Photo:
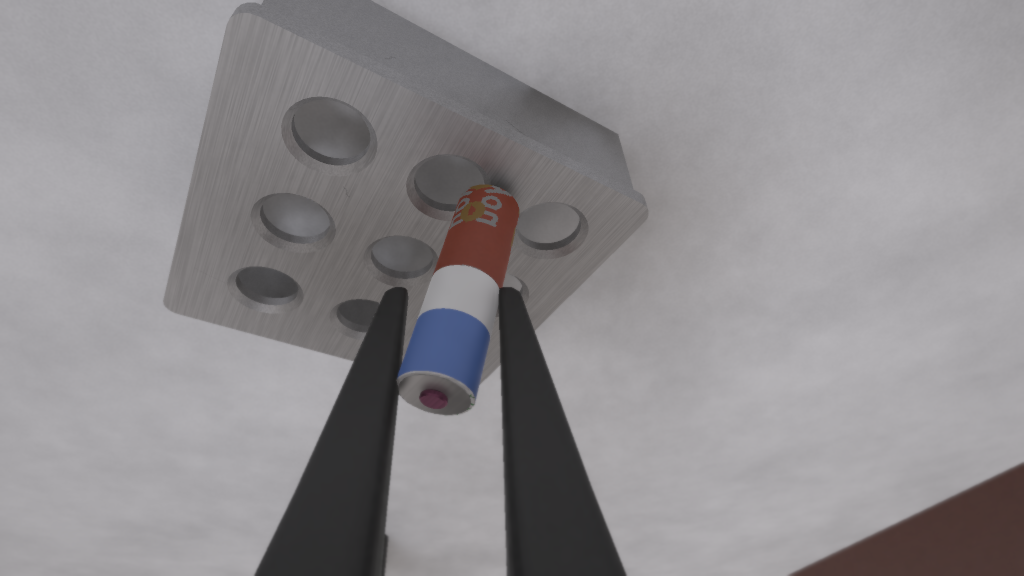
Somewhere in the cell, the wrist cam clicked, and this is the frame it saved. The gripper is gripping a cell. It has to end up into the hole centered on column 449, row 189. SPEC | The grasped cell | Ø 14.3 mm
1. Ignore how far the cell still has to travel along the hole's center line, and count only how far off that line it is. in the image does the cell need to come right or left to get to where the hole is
left
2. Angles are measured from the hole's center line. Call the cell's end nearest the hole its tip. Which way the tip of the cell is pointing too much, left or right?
It points too much to the right.
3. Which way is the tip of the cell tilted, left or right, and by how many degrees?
Right, 11.7 degrees
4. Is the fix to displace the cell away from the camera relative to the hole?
No
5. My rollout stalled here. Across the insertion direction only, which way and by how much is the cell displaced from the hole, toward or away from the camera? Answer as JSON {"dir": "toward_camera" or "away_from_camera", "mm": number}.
{"dir": "away_from_camera", "mm": 3.1}
